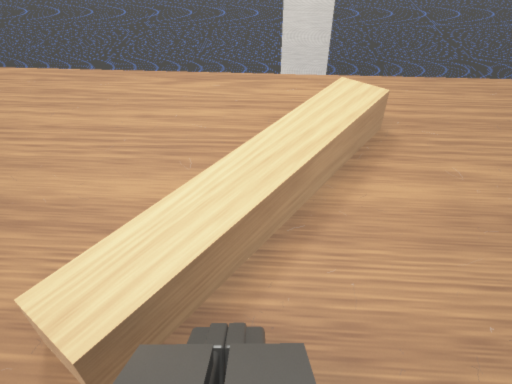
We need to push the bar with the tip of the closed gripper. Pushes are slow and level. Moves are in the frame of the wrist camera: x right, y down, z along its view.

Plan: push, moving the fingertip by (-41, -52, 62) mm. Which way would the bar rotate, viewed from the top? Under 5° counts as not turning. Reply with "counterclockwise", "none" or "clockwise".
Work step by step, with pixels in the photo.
The push goes from (228, 342) to (161, 200).
In the photo, it goes mostly up.
The center of mass is at (263, 183).
The push's line passes left of the center of mass.
Pushing up, left of the center of mass, turns it clockwise.
Answer: clockwise

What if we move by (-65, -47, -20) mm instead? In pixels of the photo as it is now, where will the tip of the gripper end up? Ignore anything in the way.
(21, 221)

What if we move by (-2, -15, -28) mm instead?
(216, 330)

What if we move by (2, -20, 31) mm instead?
(237, 270)

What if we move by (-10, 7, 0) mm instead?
(200, 360)

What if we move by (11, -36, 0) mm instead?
(257, 247)

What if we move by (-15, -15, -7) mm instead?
(185, 309)

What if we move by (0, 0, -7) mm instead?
(227, 350)
